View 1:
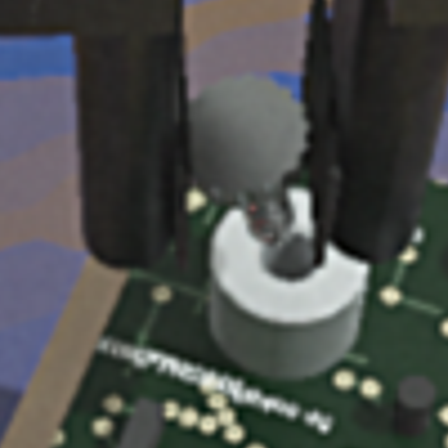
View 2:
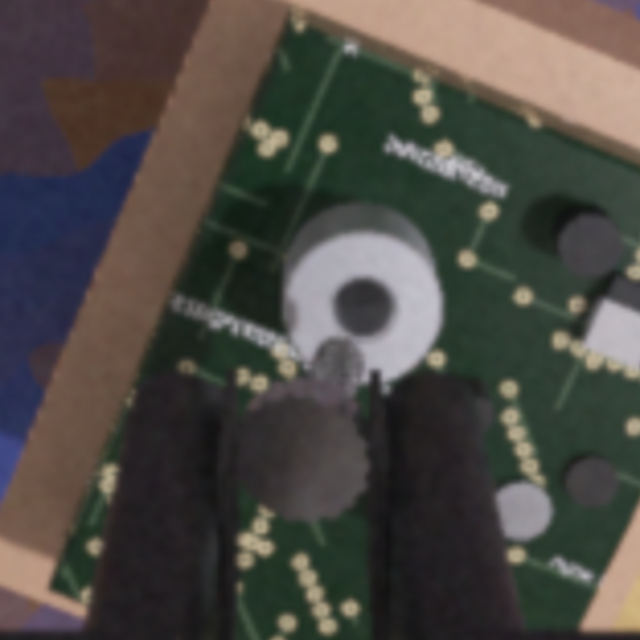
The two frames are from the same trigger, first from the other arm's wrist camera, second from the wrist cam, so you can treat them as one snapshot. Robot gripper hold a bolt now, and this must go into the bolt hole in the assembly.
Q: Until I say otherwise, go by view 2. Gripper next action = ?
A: Swing the bolt's rear end 12° right and 6° toward the camera, pivoting on its tip. Move the bolt 3 mm right and 2 mm toward the camera. Then guide it straight in.

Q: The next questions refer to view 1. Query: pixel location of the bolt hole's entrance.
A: (289, 252)

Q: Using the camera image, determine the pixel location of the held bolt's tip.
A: (272, 223)

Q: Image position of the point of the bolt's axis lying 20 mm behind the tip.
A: (246, 148)

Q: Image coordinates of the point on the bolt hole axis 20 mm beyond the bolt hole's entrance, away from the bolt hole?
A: (299, 161)

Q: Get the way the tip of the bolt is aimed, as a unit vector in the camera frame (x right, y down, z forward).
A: [0.24, 0.42, 0.87]

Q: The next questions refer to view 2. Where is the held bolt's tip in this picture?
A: (340, 358)

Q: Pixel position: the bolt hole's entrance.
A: (362, 309)

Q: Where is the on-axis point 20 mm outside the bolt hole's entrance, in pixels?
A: (368, 364)

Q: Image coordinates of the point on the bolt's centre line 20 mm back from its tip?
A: (306, 442)

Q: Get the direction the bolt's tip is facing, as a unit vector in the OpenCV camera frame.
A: [0.19, -0.29, 0.94]

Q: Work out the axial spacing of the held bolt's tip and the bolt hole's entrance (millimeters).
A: 11 mm

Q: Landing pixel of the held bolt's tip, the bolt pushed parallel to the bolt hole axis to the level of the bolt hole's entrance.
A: (339, 329)

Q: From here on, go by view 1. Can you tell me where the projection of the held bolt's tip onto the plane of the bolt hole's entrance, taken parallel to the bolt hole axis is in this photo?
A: (268, 270)

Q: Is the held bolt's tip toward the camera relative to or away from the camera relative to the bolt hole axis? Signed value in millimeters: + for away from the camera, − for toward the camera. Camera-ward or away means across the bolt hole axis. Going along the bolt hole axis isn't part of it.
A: -3
